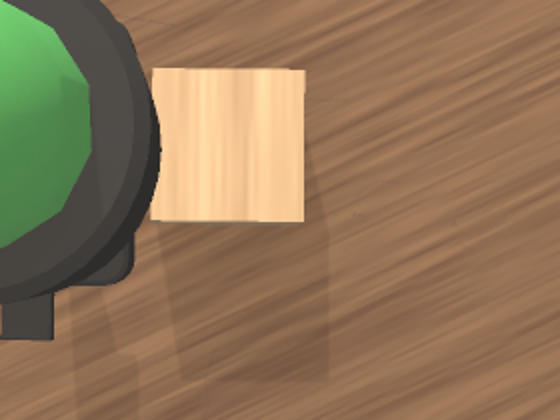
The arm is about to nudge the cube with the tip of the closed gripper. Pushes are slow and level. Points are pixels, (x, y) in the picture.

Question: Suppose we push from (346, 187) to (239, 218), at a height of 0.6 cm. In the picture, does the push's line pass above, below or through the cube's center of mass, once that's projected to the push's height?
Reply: Below it

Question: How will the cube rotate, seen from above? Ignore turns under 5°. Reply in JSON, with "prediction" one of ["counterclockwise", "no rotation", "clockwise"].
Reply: {"prediction": "clockwise"}
